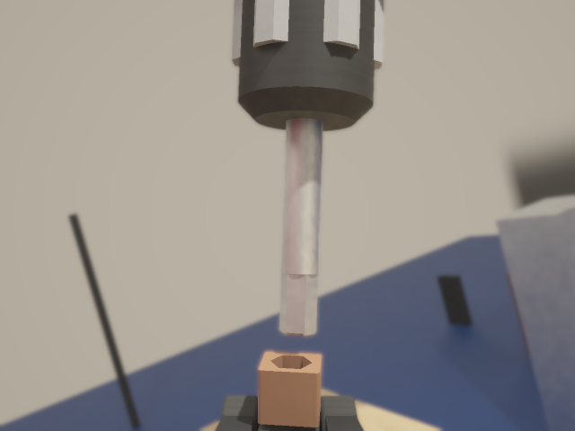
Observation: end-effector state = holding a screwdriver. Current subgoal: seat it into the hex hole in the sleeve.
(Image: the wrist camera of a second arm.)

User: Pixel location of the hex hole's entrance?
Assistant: (291, 361)

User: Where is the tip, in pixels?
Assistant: (297, 333)

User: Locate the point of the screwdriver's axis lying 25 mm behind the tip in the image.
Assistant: (302, 184)

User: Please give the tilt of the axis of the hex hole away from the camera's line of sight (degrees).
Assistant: 69.6

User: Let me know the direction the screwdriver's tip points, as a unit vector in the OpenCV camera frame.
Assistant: [-0.04, 1.00, -0.05]

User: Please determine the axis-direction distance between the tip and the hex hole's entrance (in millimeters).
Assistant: 3

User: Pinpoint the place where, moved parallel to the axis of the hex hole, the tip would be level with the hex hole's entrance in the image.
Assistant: (297, 351)

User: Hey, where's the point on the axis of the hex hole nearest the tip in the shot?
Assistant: (291, 342)

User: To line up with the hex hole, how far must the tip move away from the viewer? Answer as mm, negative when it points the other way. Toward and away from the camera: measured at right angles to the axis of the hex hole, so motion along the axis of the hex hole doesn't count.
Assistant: -5

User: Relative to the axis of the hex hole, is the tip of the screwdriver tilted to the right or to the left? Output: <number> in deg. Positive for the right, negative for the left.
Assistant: -0.8

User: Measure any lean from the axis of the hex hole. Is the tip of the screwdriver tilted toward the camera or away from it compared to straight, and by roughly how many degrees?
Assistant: Toward the camera, 9.2°

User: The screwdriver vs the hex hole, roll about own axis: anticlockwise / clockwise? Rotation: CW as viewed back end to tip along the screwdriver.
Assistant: clockwise
